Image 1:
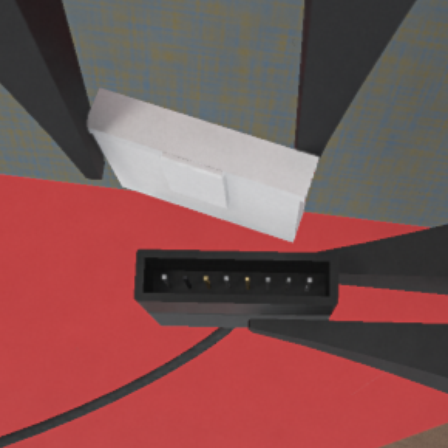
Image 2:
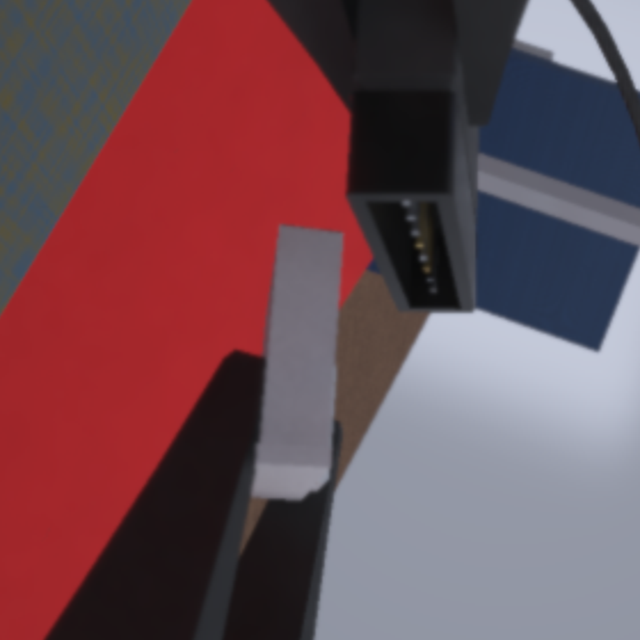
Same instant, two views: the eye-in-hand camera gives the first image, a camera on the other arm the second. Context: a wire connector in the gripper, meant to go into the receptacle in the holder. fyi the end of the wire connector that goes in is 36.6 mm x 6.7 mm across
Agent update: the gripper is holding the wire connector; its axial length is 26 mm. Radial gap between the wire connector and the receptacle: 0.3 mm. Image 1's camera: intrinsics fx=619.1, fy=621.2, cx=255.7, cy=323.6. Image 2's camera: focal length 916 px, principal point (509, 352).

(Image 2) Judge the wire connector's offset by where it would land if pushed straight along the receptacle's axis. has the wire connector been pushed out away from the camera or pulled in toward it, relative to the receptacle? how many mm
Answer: pushed out away from the camera, 8.2 mm
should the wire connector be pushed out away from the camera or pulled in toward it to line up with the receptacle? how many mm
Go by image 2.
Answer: pulled in toward the camera, 8.2 mm
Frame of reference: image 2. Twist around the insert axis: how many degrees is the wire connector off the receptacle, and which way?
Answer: 18°, clockwise
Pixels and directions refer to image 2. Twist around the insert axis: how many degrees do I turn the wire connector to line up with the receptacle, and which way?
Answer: 18°, counterclockwise
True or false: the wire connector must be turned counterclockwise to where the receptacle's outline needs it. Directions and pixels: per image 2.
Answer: True
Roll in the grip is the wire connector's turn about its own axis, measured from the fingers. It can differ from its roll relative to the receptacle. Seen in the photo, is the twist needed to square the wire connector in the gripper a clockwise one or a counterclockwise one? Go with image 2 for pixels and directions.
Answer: It's a counterclockwise twist.
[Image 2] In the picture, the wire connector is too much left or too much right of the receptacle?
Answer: Too much left
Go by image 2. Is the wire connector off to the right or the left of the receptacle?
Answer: It's off to the left.
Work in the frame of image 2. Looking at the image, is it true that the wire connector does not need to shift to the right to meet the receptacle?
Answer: No
